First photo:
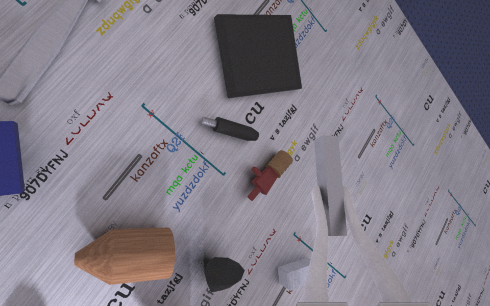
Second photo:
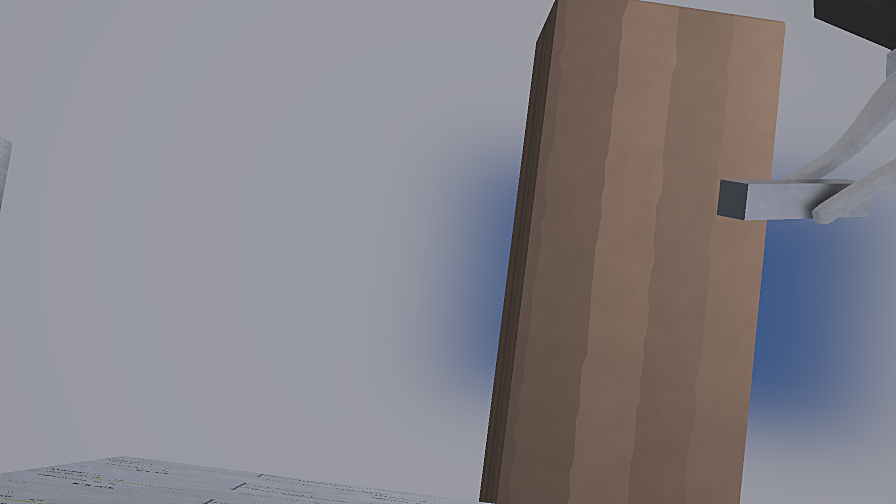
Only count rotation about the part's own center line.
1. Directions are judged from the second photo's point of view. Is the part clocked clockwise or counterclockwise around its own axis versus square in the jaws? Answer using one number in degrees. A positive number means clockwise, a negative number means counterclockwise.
-17
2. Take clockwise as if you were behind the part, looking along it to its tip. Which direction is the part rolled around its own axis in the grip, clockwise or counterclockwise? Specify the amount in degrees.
Clockwise, 17°
